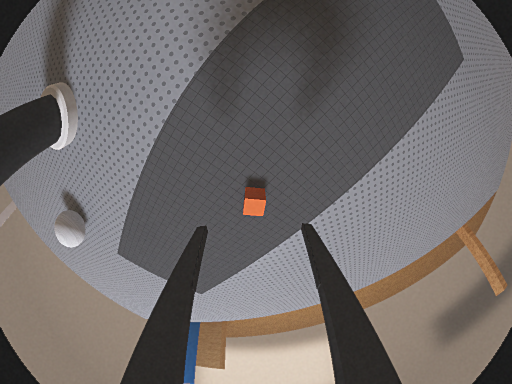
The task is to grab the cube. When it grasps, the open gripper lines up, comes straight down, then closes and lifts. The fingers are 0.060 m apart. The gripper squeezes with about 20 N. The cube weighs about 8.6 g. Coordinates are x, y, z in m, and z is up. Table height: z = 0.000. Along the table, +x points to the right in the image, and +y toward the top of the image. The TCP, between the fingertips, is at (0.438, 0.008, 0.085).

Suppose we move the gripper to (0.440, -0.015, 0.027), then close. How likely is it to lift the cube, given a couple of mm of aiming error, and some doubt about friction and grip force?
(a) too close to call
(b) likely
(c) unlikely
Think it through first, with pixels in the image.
Open fingertips: (224, 202) and (286, 201)
Their height above the table: 0.027 m
Way in: clear.
Between the pads: nothing. They close 0.006 m short of it.
Answer: c
